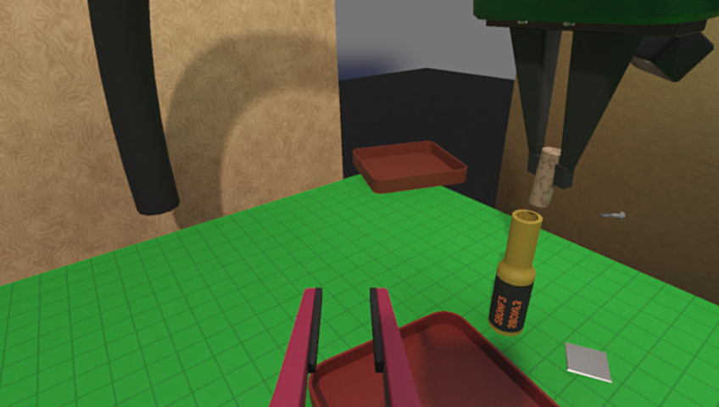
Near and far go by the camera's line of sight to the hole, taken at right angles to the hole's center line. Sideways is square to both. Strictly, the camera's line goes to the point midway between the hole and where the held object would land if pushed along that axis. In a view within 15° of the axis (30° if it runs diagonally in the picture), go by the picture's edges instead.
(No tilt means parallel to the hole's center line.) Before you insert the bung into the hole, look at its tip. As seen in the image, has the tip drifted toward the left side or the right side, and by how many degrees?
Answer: The left side, 5 degrees

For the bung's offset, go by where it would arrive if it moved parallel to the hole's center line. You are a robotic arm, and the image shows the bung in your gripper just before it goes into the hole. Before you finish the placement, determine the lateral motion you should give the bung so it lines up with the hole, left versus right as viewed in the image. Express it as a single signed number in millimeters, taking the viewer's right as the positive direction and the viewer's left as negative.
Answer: -5.3 mm

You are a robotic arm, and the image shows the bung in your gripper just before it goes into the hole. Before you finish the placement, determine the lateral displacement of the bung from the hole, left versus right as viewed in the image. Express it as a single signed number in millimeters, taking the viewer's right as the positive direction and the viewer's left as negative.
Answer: +5.3 mm
